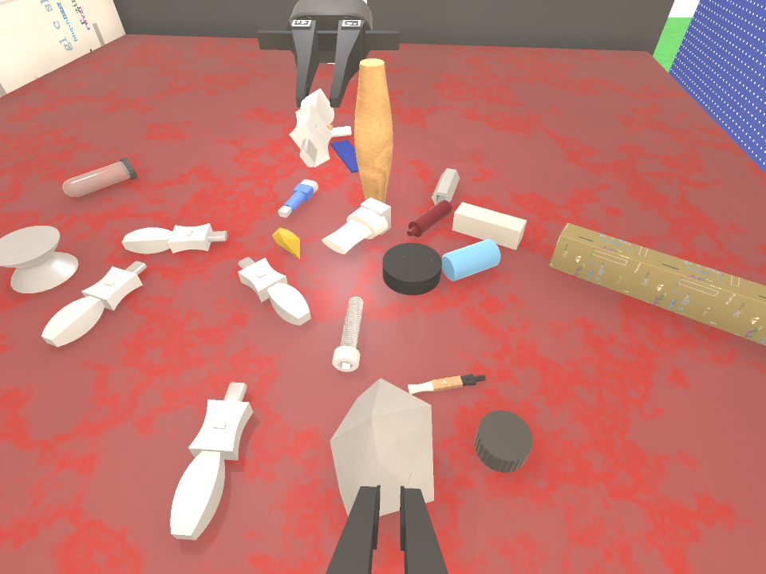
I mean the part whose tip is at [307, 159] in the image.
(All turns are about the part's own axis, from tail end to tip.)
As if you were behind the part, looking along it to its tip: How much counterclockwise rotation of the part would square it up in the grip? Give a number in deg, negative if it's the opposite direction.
30
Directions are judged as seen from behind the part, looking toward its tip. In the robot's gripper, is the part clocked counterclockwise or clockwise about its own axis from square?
clockwise
